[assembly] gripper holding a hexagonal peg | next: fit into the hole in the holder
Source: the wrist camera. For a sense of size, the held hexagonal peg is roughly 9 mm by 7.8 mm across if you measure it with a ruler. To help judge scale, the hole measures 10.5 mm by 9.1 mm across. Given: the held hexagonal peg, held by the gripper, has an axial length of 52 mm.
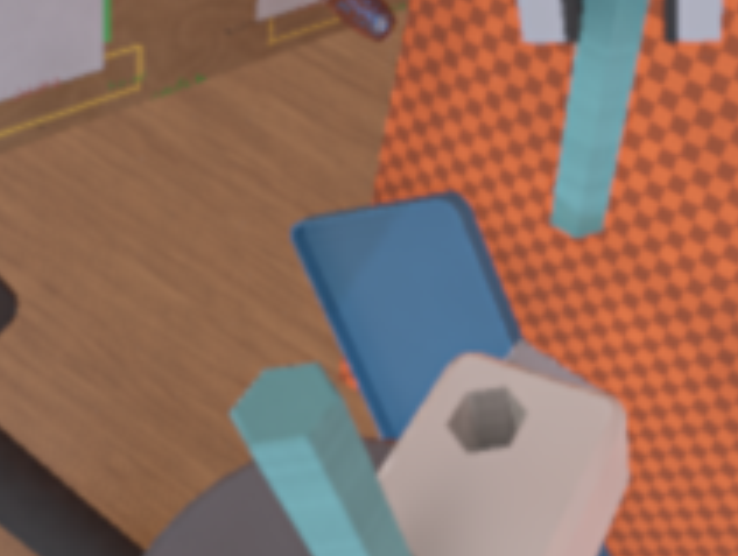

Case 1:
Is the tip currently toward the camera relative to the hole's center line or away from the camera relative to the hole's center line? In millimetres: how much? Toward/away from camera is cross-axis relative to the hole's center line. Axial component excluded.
away, 30.1 mm

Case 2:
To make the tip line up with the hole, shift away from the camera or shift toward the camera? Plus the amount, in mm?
toward, 30.1 mm

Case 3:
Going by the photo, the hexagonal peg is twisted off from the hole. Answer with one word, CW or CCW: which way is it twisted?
CCW

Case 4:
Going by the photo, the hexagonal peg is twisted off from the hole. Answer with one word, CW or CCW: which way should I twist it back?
CW

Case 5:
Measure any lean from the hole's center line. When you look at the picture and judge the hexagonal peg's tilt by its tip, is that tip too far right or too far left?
The tip is too far left.

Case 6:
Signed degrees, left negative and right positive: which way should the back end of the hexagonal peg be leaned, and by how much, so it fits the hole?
-11°
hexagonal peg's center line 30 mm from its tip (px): x=604, y=59
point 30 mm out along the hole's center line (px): x=448, y=265
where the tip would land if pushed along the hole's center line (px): x=578, y=230
